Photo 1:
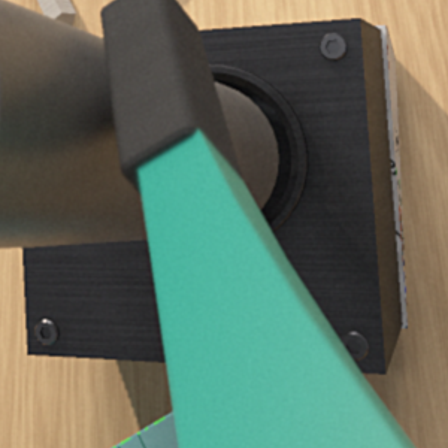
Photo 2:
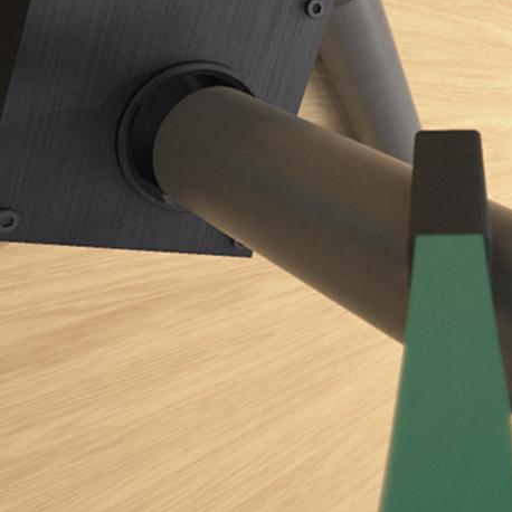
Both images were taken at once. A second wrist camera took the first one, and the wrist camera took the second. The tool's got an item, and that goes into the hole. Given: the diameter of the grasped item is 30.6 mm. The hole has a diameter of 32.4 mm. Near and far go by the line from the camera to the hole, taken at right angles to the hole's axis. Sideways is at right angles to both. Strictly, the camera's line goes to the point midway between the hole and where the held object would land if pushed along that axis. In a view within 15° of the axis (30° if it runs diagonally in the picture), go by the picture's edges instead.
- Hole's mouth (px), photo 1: [211, 157]
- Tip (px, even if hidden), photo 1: [204, 158]
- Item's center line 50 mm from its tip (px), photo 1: [112, 144]
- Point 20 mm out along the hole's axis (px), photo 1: [186, 164]
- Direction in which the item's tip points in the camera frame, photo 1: [0.44, 0.16, 0.88]
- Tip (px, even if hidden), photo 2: [209, 147]
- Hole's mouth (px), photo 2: [198, 139]
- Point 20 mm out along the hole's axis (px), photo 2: [236, 167]
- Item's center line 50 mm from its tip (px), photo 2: [345, 218]
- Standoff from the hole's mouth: 6 mm
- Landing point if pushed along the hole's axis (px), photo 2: [199, 139]
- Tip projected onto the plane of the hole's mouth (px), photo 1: [211, 157]

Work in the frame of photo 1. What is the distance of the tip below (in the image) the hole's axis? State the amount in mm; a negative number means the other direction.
0

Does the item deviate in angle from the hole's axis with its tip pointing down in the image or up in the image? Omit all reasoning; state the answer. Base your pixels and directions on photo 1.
Down

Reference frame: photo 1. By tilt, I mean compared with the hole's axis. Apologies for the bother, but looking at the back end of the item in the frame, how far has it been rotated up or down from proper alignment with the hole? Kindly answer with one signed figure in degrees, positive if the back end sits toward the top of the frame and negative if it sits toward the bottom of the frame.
+6°

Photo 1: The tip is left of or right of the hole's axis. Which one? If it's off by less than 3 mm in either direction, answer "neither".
neither

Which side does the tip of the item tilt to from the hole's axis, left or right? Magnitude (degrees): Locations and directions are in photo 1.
Right, 3 deg
